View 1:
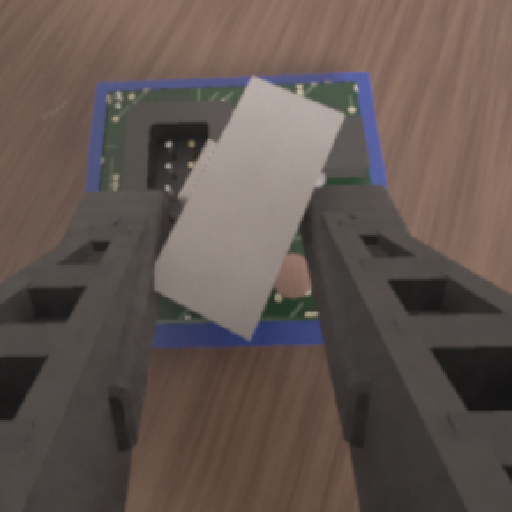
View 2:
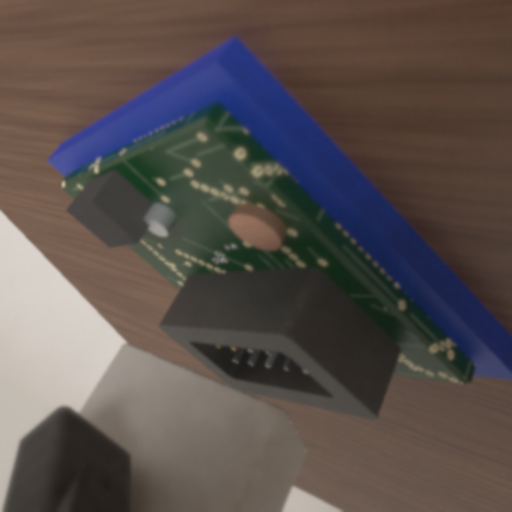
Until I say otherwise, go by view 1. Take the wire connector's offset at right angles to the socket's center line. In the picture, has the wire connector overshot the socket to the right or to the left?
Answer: It has overshot to the right.

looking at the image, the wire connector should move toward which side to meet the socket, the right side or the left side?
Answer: the left side

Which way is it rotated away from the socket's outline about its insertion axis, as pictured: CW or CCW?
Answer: CW

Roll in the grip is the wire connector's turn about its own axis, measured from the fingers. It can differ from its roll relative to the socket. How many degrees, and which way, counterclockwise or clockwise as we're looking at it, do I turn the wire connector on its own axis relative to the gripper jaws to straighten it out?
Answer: 27.0 degrees counterclockwise

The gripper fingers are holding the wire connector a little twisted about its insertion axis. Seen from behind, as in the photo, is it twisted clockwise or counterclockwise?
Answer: Clockwise

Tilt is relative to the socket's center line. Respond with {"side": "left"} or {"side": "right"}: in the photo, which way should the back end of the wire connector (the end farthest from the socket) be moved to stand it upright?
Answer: {"side": "left"}

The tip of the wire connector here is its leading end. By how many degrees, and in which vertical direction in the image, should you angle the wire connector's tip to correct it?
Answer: 1.5° down

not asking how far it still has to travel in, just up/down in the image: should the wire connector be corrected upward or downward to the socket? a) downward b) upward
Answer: b

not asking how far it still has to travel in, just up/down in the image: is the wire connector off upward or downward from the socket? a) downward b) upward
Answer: a
